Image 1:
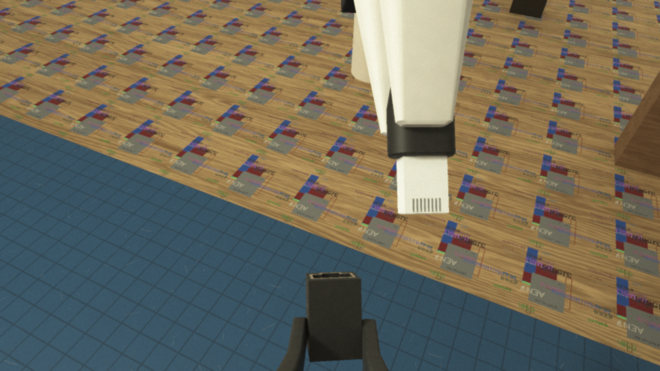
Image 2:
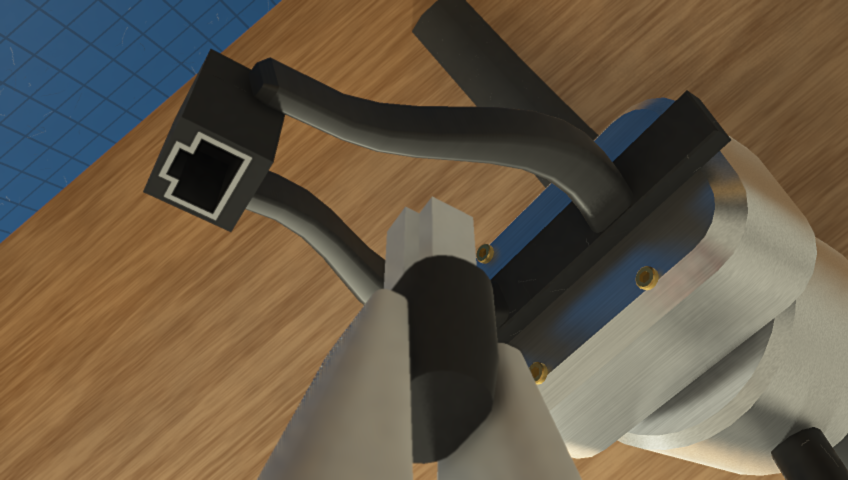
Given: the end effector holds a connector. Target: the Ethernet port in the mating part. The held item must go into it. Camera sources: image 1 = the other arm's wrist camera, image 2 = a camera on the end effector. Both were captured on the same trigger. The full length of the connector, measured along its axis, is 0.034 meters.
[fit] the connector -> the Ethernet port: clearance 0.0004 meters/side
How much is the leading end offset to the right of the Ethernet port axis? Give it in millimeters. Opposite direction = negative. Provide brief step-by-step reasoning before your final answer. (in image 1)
Leading end at (422, 213), Ethernet port at (332, 275)
Gap along the axis ≈ 19.9 mm
Pushed straight in, it lands at (425, 290)
Its miss has a component of 91.7 px right
Scale that way ≈ 3.46 px/mm
Offset = 91.7 / 3.46 = 26.5 mm
=> 26.5
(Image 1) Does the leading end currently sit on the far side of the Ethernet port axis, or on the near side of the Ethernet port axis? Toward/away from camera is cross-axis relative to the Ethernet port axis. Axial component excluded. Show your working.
Image 1: leading end at (422, 213), Ethernet port at (332, 275)
Image 2: leading end at (430, 235), Ethernet port at (207, 177)
Let g be the gap along the axis, d the offset away from image 1's camera, and s the offset to the right in image 1
s ≈ 26.5 mm
In image 1 it looks 15.6 mm out along the axis: 0.99 g + 0.16 d - 0.01 s = 15.6
In image 2 it looks 31.0 mm across the axis (right is positive): -0.94 d + 0.34 s = 31.0
Solving: g = 19.8 mm, d = -23.4 mm
=> Near side
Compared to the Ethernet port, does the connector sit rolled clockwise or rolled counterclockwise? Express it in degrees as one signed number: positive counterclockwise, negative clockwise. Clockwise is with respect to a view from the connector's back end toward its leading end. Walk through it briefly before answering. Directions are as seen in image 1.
Across its leading end, its midline runs from (401, 214) to (444, 213)
Matched to the Ethernet port, that would run from (401, 214) to (444, 213)
So it's rolled about 0°
=> 0
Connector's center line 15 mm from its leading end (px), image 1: (421, 156)
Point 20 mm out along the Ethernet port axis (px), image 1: (330, 213)
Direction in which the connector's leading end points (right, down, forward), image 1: [0.02, 1.00, -0.05]
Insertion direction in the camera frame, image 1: [0.02, 1.00, -0.05]
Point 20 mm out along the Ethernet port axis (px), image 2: (180, 254)
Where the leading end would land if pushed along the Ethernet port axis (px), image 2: (429, 159)
